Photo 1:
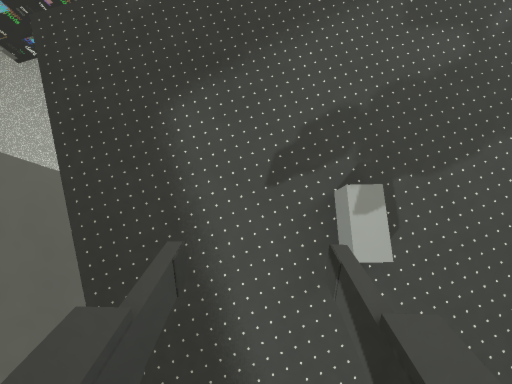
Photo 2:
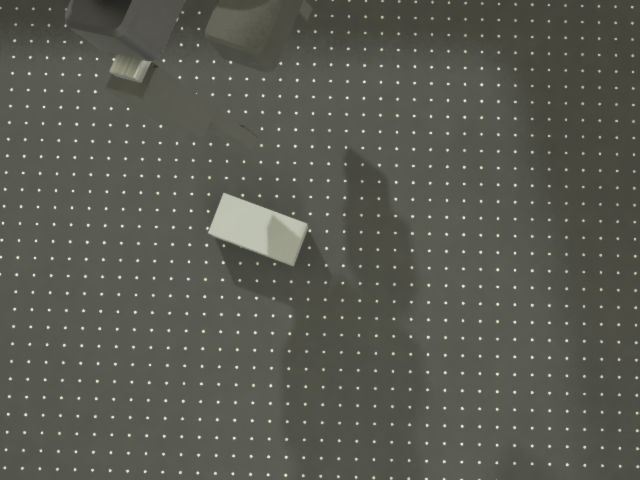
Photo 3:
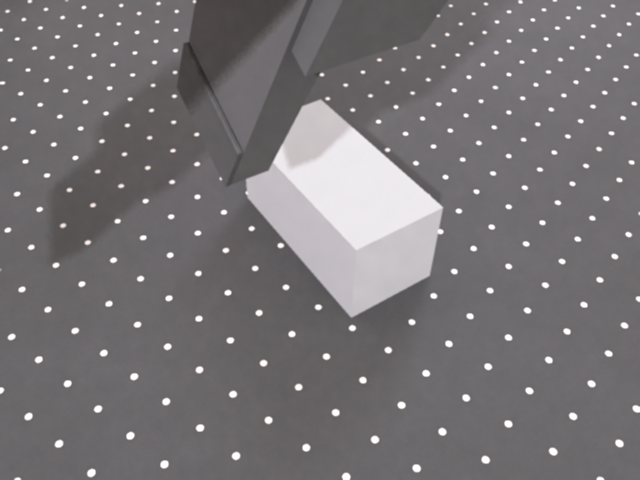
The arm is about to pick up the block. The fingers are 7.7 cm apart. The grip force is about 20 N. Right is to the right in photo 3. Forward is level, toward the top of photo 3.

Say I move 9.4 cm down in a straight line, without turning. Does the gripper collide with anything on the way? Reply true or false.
true
